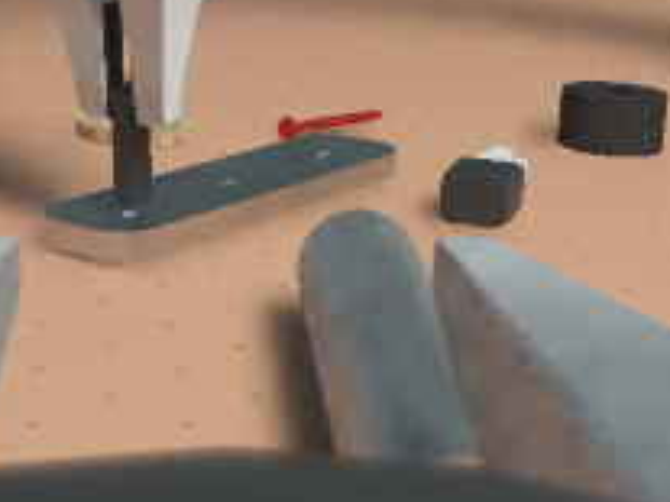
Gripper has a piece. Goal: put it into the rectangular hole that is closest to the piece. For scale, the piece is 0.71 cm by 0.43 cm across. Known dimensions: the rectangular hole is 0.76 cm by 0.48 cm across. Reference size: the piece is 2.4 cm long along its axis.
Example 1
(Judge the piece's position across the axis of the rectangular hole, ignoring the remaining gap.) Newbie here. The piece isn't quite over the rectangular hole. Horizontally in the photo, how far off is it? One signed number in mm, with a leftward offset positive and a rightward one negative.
-2.9 mm

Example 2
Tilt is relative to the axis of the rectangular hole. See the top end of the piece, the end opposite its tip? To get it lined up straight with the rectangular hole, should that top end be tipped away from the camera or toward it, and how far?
Away from the camera, 10 degrees.

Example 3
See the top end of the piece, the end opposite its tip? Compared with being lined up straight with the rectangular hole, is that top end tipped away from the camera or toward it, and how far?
Toward the camera, 10 degrees.

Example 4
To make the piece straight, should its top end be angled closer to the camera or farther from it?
It should be angled farther from the camera.

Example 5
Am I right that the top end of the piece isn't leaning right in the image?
Yes

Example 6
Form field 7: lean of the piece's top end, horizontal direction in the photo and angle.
Left, 3°
